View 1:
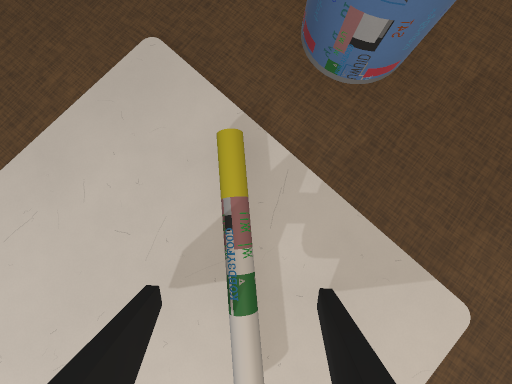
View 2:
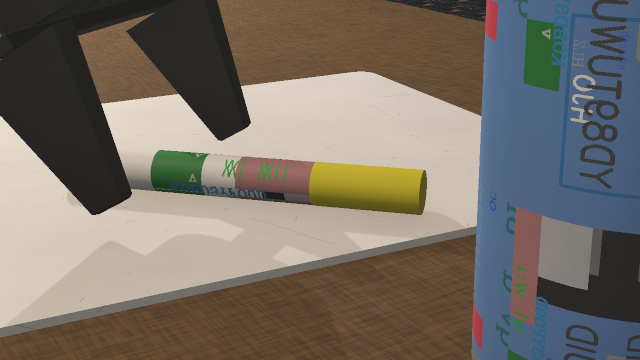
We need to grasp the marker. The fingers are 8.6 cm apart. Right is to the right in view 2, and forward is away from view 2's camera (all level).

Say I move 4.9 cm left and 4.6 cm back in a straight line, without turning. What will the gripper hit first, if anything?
The marker
